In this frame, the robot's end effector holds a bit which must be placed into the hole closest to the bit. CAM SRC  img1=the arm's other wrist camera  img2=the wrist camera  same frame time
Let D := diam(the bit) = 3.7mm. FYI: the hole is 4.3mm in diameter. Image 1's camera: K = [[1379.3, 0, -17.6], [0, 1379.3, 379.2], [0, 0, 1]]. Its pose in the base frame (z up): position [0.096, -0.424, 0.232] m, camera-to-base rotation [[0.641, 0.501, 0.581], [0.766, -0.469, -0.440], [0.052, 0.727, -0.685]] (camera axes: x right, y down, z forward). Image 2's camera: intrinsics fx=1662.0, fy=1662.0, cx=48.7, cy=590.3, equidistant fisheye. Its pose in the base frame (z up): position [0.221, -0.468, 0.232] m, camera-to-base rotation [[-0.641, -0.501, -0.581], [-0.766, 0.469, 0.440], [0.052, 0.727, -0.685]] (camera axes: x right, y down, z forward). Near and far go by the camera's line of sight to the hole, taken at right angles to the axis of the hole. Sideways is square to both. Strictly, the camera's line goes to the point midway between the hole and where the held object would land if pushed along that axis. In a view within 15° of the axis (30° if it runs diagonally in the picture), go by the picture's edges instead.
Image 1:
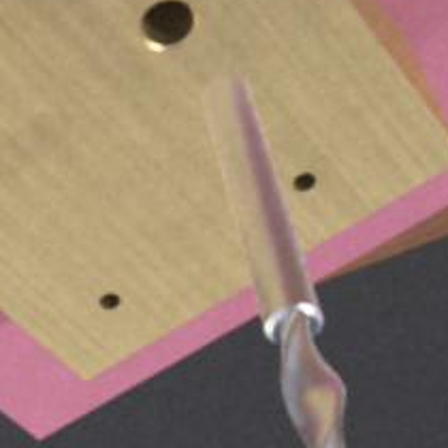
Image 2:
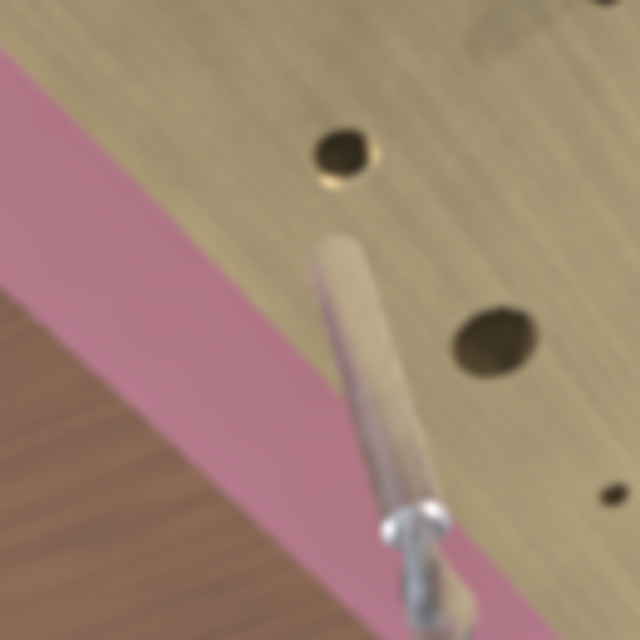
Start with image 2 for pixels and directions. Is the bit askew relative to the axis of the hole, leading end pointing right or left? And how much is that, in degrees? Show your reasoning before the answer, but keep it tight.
Leading end at (333, 255)
30 mm back along its center line: (434, 589)
If it were straight, that would be at (434, 589)
The difference has a component of 0.0 px right
At about 18.96 px/mm, that's 0.0 / 18.96 = 0.0 mm
Its back end leans asin(0.0 / 30) = 0° that way
Answer: 0°
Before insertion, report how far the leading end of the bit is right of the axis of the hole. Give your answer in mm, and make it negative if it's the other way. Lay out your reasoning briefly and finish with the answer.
Leading end at (333, 255), hole at (344, 157)
Gap along the axis ≈ 10.8 mm
Pushed straight in, it lands at (305, 167)
Its miss has a component of 39.8 px left
Scale that way ≈ 14.1 px/mm
Offset = 39.8 / 14.1 = 2.8 mm
Answer: -2.8
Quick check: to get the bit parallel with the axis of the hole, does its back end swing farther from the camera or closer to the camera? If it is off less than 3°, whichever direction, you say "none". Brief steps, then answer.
Leading end at (333, 255)
30 mm back along its center line: (434, 589)
If it were straight, that would be at (434, 589)
The difference has a component of 0.0 px farther from the camera
At about 12.52 px/mm, that's 0.0 / 12.52 = 0.0 mm
Its back end leans asin(0.0 / 30) = 0° that way
Answer: none
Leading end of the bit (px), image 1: (225, 92)
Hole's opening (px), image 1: (168, 25)
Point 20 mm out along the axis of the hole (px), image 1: (208, 177)
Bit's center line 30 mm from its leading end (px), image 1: (309, 376)
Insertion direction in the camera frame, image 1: [-0.05, -0.73, 0.68]
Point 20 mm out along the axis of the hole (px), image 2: (405, 330)
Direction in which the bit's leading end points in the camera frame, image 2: [-0.05, -0.73, 0.68]
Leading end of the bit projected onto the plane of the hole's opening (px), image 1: (202, 15)
